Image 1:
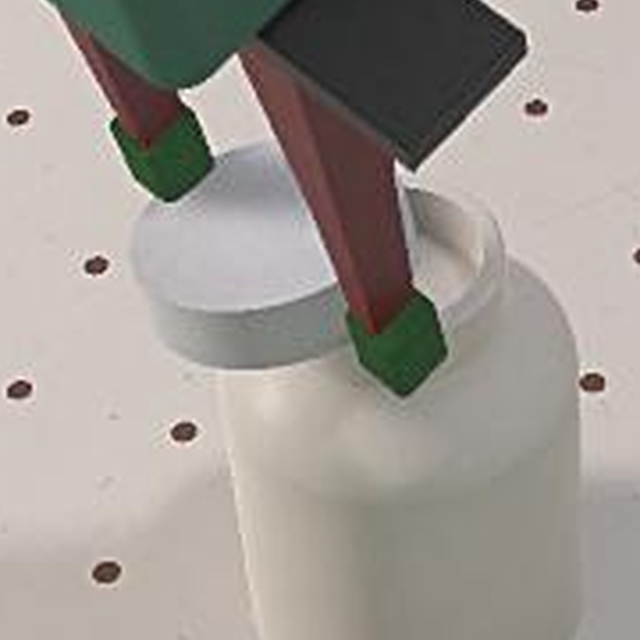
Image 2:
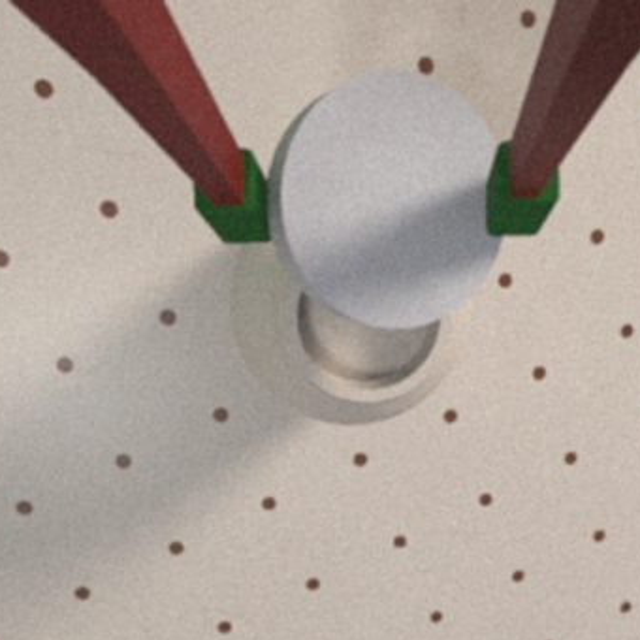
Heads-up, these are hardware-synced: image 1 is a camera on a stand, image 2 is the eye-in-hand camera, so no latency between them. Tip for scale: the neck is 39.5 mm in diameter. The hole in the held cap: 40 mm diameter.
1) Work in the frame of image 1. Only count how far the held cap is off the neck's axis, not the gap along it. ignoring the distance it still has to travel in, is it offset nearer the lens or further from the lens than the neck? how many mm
nearer the lens, 14.8 mm

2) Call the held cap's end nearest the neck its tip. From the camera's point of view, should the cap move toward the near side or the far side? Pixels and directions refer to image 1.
Toward the far side.

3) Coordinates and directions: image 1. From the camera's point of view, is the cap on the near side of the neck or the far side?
The near side.

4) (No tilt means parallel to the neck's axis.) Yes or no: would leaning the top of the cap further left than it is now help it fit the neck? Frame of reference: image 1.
no

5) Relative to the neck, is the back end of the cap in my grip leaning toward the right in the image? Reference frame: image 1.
No

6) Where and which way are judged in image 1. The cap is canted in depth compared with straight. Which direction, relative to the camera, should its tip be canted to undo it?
Away from the camera

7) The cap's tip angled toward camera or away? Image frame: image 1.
toward

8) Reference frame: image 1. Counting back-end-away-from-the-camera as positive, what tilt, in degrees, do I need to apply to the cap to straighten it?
-9 degrees

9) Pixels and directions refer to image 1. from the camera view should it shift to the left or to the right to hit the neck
to the right
